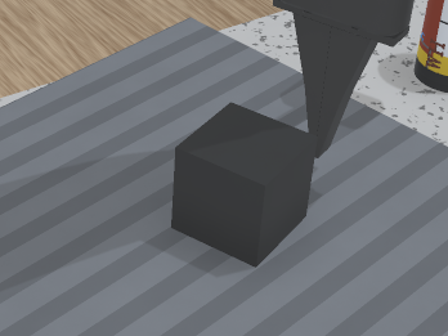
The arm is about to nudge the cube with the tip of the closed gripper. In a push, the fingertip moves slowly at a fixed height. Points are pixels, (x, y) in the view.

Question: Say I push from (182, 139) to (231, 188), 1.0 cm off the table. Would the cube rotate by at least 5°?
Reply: Yes.
